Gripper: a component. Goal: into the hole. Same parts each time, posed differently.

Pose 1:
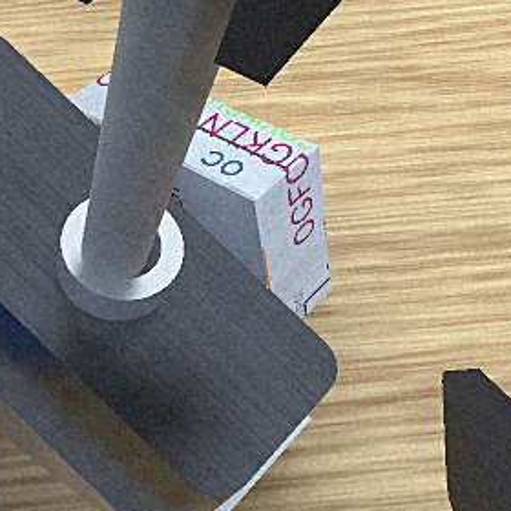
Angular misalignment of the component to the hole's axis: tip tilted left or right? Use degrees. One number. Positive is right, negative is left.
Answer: 0
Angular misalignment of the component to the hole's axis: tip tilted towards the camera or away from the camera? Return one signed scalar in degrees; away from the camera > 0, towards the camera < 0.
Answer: 6
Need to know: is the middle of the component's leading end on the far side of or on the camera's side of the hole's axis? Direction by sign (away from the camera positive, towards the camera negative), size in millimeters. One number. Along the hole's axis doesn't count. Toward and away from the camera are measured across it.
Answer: -2.1
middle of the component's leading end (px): [114, 250]

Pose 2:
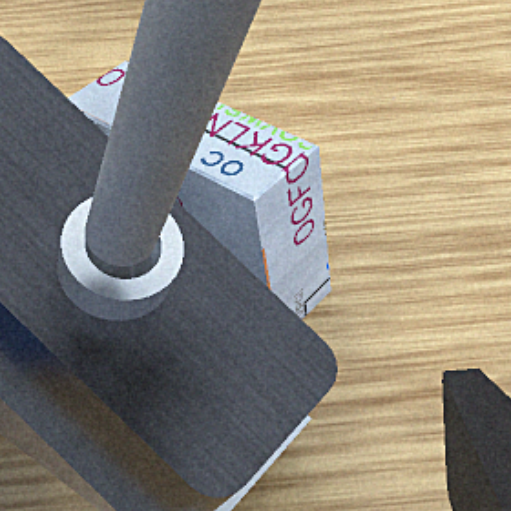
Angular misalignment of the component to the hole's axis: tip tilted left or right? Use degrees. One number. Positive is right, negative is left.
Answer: -1
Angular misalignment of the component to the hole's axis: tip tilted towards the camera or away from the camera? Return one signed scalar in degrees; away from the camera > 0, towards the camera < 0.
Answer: 0
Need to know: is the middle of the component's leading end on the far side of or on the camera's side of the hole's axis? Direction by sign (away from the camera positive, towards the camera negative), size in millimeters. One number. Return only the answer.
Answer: -5.1
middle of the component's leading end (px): [121, 233]

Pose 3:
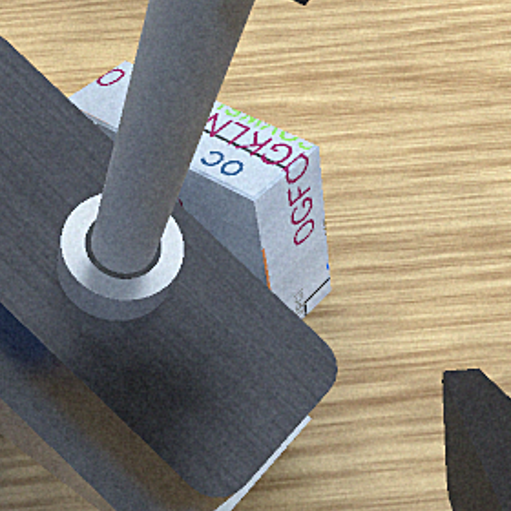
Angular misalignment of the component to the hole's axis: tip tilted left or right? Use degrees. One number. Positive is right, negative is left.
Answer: 0
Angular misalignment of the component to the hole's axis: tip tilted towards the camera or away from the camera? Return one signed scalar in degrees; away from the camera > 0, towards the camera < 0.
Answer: 0
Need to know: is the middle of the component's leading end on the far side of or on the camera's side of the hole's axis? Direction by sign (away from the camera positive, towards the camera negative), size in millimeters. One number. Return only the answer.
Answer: 0.0
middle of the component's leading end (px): [124, 244]

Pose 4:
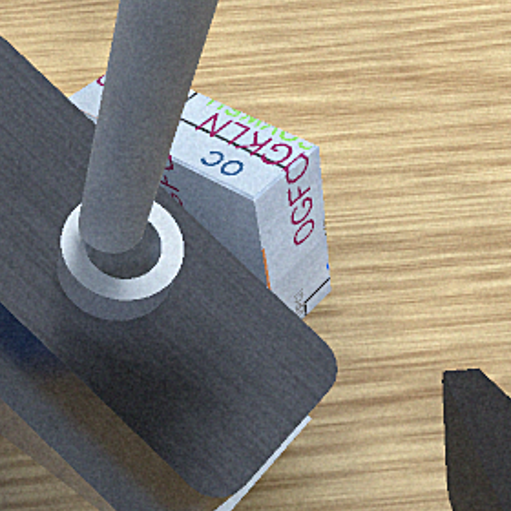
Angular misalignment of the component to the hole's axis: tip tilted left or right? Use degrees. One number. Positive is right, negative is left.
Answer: 1
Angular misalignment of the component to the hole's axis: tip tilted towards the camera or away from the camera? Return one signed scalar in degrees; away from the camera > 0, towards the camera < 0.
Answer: -2
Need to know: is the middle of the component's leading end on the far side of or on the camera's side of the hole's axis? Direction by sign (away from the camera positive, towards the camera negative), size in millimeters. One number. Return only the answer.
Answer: 1.9
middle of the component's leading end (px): [111, 224]
